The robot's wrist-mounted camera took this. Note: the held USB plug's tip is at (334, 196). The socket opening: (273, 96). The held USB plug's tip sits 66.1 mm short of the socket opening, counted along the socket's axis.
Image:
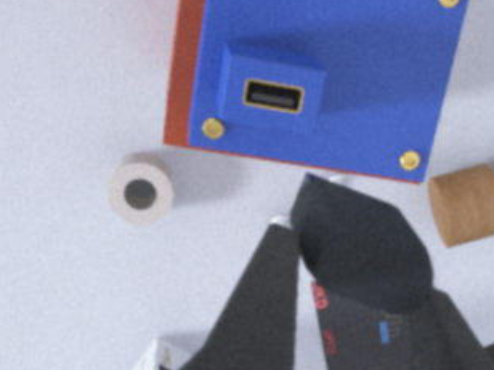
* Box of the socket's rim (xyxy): [244, 80, 302, 111]
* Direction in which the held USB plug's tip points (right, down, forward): [-0.14, -0.42, 0.90]
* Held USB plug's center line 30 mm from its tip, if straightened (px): (369, 263)
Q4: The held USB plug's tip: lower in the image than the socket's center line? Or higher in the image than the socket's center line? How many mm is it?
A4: Lower, 4 mm
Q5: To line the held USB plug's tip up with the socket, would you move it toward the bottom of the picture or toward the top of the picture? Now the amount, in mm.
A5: Up, 4 mm
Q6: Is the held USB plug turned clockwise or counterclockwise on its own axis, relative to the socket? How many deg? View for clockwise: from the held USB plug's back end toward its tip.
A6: Clockwise, 11.7°
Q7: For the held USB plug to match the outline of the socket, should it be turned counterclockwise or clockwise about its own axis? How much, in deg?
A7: Counterclockwise, 11.7°
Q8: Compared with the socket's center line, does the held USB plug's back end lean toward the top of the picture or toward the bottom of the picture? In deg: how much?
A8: 0.0°
